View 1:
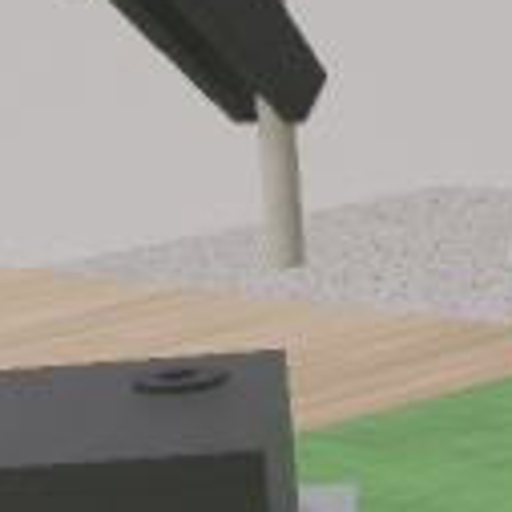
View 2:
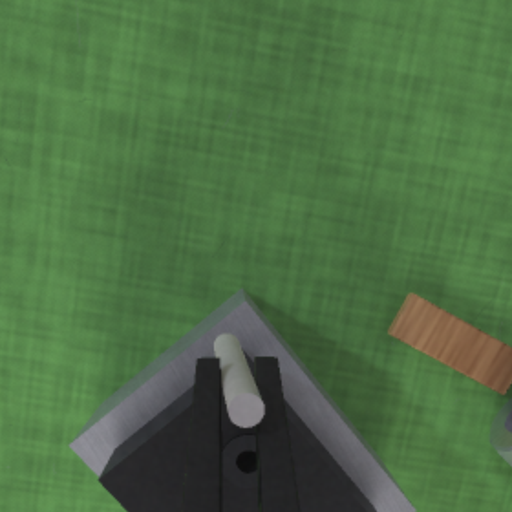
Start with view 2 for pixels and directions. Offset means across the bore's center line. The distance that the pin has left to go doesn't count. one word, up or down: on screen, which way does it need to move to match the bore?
down
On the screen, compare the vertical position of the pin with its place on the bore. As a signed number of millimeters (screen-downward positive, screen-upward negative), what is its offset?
-35 mm
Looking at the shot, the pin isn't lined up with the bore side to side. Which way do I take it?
Right
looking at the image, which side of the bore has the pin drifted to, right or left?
left
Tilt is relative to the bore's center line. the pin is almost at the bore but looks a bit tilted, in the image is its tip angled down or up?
its tip is angled up.
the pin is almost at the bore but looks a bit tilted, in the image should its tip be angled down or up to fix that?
its tip should be angled down.
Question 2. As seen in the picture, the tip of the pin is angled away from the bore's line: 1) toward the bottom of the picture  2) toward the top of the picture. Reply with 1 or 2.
2
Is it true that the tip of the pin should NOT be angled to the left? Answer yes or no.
yes
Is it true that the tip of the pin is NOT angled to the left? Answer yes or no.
no
